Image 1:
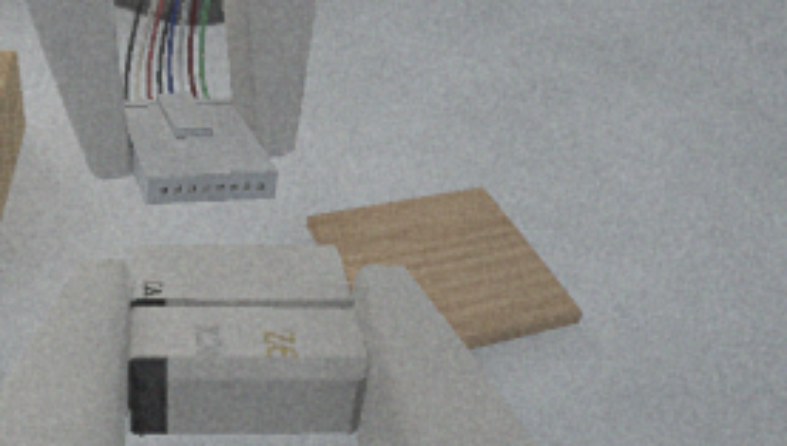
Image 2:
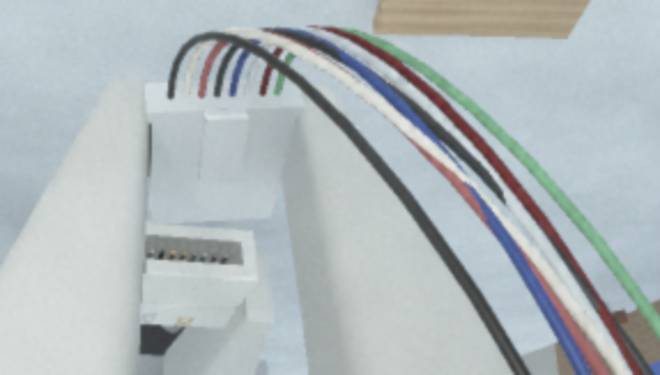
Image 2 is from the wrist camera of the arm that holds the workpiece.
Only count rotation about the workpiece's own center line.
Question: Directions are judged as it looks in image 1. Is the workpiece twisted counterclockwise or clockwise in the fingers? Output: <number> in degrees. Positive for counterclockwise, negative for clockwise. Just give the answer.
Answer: -5
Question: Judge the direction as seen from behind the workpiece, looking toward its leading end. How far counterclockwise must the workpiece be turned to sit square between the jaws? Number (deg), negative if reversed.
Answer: -5
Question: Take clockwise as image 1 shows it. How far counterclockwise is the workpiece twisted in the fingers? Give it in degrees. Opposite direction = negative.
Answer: -5
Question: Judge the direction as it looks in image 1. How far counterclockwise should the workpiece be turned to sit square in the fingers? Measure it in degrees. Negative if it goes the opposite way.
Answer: 5
